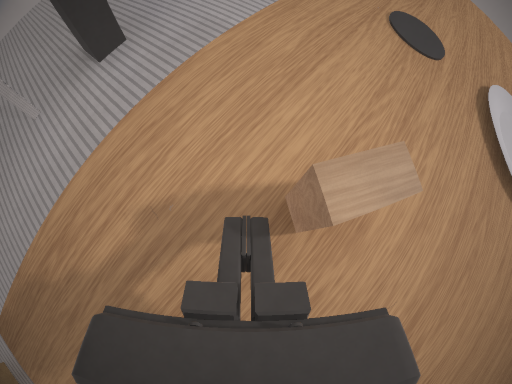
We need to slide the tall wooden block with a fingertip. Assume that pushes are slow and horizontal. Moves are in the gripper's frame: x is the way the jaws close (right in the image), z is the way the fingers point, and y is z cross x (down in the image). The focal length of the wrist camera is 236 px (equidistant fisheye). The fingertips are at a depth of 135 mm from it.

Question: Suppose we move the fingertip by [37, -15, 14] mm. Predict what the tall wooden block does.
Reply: It slides, and turns clockwise by about 15° (seen from above).

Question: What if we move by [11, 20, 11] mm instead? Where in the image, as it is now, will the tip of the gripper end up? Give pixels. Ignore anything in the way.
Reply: [262, 237]

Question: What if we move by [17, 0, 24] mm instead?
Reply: [272, 201]

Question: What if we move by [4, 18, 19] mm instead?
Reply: [252, 226]

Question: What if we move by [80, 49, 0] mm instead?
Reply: [350, 271]

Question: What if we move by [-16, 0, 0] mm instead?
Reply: [218, 223]

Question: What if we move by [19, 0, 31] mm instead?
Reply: [273, 195]

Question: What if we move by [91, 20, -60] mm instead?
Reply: [411, 314]
